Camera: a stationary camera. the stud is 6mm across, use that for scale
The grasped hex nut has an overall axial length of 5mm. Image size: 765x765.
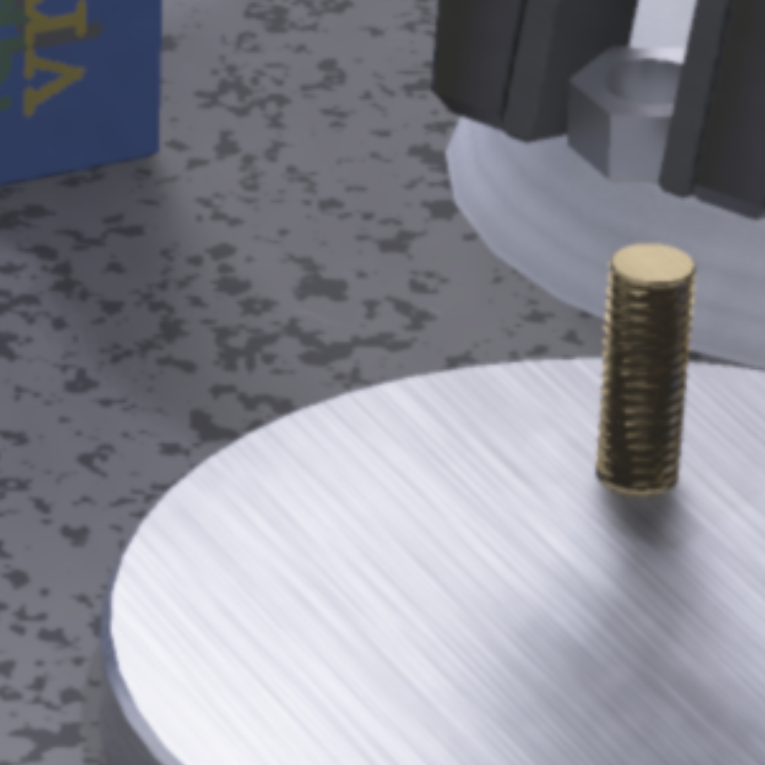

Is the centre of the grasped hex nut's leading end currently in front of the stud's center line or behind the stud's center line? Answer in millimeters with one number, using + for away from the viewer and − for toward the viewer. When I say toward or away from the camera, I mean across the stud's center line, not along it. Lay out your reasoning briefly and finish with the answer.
Bottom at [650, 150], stud at [653, 262]
Gap along the axis ≈ 8.0 mm
Pushed straight on, it lands at [642, 257]
Its miss has a component of 4.0 px away from the viewer
Scale that way ≈ 6.89 px/mm
Offset = 4.0 / 6.89 = 0.6 mm
Answer: 0.6
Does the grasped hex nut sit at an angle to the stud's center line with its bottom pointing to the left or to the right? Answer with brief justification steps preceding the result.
Bottom at [650, 150]
10 mm back along its center line: [655, 14]
If it were straight, that would be at [660, 12]
The difference has a component of 5.7 px to the left
At about 15.32 px/mm, that's 5.7 / 15.32 = 0.4 mm
Its tail end leans asin(0.4 / 10) = 2° that way, so its bottom points to the right
Answer: right
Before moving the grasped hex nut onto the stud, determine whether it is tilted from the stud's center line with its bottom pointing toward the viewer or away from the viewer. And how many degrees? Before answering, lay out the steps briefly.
If it were straight, the grasped hex nut would be seen about 64° from end-on
It's seen about 62° from end-on
Its tail end leans 64 - 62 = 2° toward the viewer, so its bottom points away from the viewer
Answer: away, 2°
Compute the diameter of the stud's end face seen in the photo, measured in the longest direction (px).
86 px
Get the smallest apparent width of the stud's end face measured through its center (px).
39 px
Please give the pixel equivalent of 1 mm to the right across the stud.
14.9
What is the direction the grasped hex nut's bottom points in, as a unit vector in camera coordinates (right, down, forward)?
[-0.02, 0.82, 0.57]
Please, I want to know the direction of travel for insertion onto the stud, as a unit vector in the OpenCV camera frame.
[-0.06, 0.84, 0.54]
